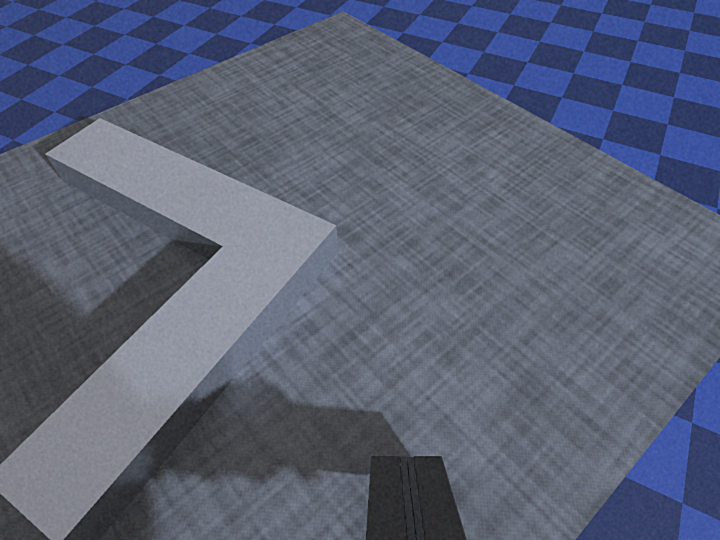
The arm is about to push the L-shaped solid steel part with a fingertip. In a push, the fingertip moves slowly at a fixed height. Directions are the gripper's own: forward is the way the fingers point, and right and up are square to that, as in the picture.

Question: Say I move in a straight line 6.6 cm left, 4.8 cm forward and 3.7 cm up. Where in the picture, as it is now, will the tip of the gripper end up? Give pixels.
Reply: (210, 291)

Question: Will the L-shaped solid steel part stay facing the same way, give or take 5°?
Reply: Yes

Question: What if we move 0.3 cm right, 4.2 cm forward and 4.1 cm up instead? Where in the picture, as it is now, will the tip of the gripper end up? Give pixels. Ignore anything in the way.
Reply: (407, 283)

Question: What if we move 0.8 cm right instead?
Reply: (434, 473)

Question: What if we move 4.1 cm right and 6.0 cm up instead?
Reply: (581, 258)
